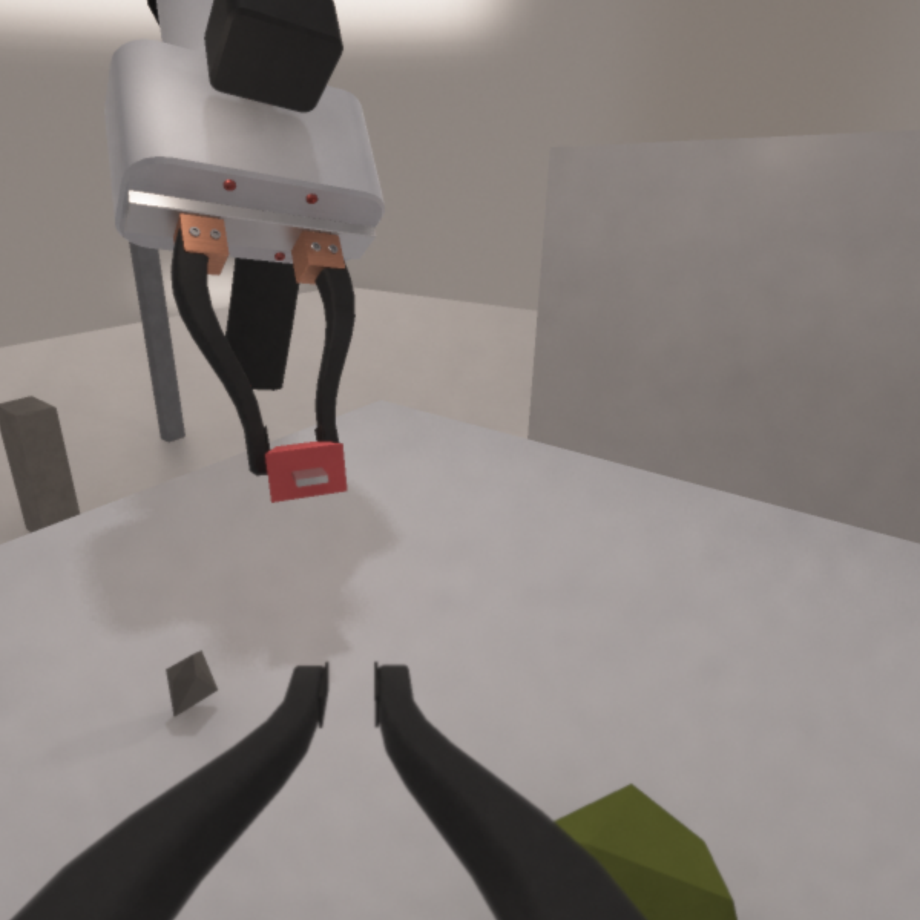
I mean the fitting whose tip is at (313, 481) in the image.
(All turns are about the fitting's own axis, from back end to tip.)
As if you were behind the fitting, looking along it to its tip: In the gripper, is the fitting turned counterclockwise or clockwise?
Clockwise
